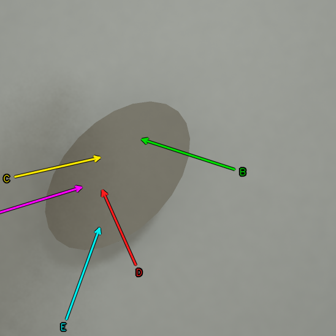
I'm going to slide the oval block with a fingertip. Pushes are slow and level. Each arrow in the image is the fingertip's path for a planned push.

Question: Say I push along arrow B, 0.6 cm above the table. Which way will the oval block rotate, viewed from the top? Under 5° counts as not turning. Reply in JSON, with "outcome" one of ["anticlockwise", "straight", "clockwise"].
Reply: {"outcome": "anticlockwise"}
